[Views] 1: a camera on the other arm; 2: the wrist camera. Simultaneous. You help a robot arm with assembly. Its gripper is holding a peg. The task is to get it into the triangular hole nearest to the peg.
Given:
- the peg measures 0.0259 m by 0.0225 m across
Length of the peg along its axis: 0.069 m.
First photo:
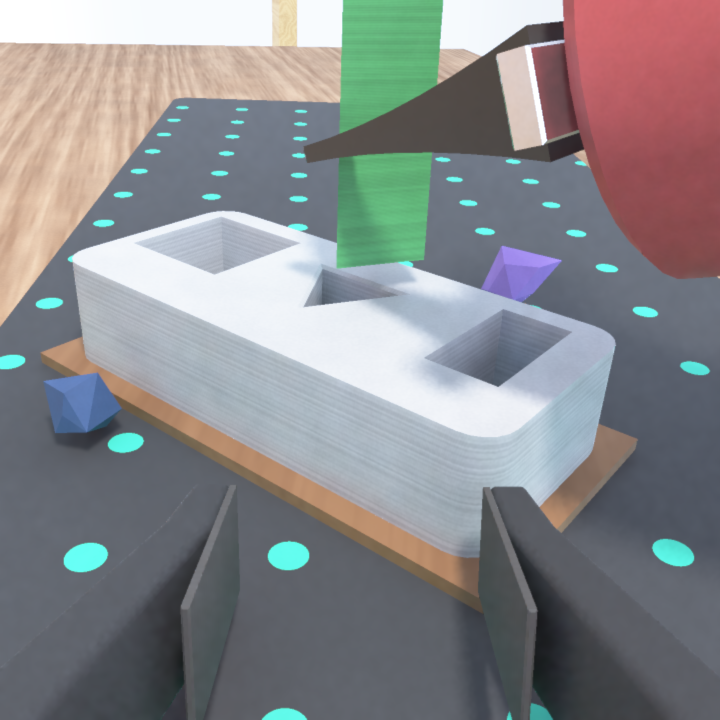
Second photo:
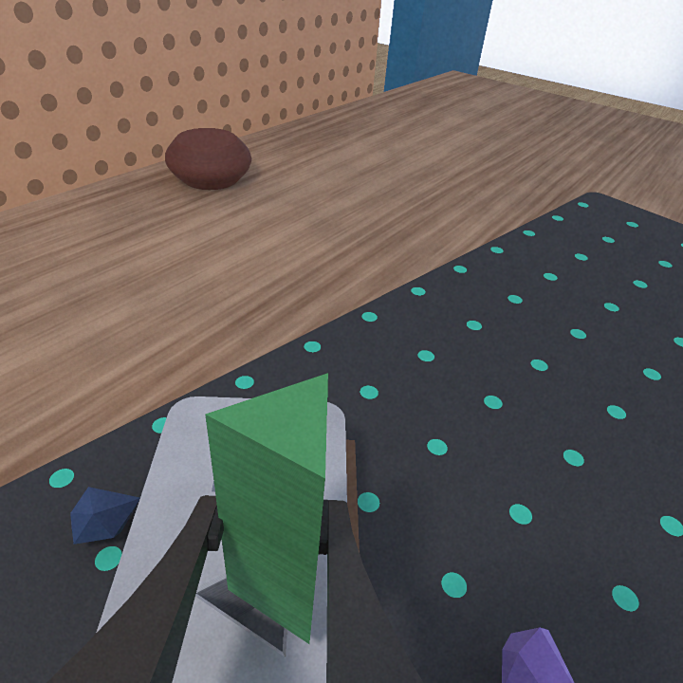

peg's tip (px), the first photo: (370,255)
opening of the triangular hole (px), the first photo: (342,287)
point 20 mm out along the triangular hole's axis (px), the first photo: (345,219)
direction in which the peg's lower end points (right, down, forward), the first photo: [-0.04, 0.89, 0.46]
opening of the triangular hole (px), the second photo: (256,592)
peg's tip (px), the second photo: (283,591)
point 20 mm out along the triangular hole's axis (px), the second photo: (253,558)
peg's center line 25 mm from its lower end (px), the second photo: (284,542)
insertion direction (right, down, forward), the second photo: [-0.07, 0.76, 0.64]
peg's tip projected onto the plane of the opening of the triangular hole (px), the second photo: (284,604)
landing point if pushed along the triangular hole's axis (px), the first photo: (369,282)
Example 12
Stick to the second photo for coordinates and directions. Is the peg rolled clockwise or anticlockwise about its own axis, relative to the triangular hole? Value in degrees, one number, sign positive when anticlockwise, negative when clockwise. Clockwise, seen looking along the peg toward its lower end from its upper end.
-1
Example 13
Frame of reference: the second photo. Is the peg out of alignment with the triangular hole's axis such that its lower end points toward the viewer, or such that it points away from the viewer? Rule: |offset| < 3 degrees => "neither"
neither
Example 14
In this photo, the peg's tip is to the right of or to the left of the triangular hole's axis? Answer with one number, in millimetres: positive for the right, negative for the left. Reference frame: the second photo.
7.6
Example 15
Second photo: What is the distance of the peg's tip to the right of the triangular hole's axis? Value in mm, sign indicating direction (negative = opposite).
7.6
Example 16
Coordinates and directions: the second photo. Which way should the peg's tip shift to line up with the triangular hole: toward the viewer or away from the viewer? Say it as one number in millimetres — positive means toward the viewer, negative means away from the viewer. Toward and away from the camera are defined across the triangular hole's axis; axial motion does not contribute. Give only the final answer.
-4.3
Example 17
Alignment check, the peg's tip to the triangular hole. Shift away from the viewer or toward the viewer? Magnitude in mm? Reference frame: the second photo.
4.3 mm away
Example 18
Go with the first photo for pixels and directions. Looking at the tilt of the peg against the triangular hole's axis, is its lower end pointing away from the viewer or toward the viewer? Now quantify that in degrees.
1 degree toward
